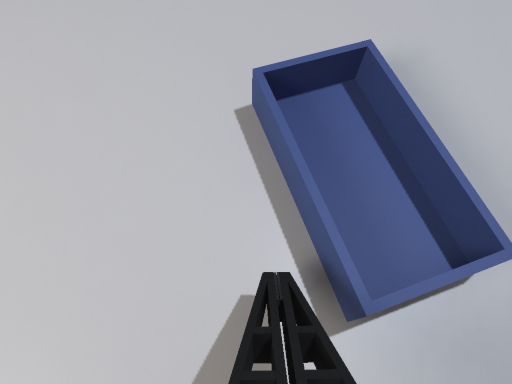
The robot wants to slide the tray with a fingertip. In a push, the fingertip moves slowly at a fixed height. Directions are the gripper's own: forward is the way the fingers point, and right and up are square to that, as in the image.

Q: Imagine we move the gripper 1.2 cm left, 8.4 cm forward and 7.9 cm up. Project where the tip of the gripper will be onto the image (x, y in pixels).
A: (244, 57)

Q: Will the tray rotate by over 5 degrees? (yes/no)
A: no
